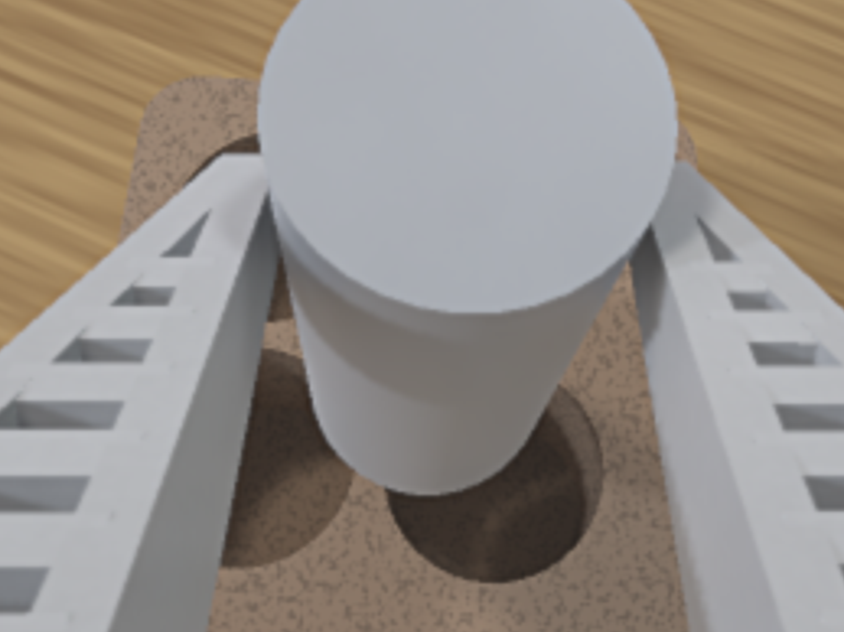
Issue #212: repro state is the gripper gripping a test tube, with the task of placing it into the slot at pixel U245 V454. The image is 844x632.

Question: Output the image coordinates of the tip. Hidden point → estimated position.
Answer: (428, 378)

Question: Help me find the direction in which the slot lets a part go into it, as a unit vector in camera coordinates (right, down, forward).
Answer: [-0.05, 0.41, 0.91]

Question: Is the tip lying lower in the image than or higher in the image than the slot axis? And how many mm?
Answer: 4.6 mm higher

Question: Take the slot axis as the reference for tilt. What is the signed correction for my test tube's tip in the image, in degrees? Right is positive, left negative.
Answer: 3°

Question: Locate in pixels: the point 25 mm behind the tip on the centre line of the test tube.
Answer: (437, 320)

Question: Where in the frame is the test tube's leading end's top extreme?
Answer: (431, 279)

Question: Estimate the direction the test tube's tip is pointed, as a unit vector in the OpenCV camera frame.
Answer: [-0.11, 0.38, 0.92]

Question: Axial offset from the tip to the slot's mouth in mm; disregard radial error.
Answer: Can't tell exactly when looking along the axis: probably 10 to 29 mm. A look from the side would help.

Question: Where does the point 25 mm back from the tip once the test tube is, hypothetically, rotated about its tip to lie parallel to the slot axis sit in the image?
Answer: (424, 312)

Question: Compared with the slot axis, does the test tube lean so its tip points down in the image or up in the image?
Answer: Up

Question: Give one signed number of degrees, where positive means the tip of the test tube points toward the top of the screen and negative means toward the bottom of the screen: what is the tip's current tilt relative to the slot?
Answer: 2

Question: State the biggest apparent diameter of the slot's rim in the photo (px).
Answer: 231

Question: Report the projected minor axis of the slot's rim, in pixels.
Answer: 213
